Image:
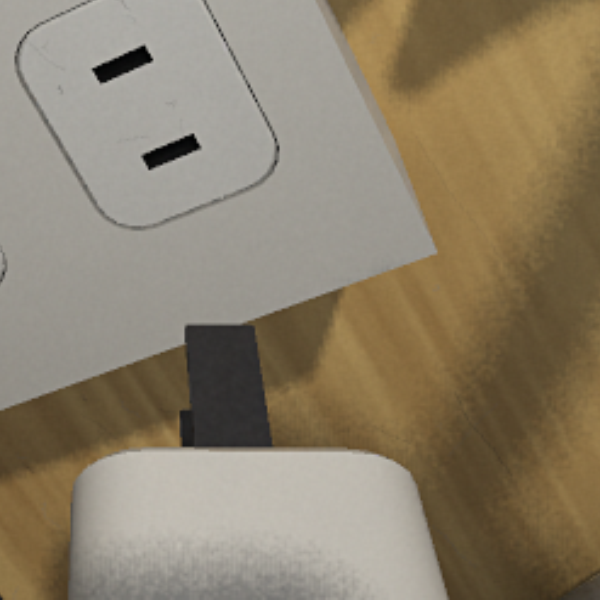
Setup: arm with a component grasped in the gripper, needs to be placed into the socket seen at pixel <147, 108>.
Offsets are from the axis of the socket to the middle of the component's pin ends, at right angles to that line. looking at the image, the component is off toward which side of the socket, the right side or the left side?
the right side

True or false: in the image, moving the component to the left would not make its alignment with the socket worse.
True

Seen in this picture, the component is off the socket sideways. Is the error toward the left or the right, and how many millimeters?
Toward the right, 8 mm

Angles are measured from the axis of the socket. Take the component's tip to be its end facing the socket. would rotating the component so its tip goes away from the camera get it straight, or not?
yes

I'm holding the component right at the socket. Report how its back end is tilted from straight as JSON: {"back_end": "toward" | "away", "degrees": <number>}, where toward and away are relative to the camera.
{"back_end": "away", "degrees": 12}

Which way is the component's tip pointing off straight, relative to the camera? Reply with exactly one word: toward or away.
toward

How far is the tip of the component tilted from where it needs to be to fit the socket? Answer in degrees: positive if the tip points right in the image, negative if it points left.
-5°

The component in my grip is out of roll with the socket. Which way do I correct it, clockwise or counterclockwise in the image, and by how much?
Counterclockwise, by 28°.

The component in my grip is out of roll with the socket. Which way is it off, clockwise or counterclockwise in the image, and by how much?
Clockwise, by 28°.

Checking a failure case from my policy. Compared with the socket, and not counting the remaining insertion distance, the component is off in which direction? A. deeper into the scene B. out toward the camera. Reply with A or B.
A

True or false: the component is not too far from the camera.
False

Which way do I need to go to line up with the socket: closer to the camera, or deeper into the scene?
Closer to the camera.
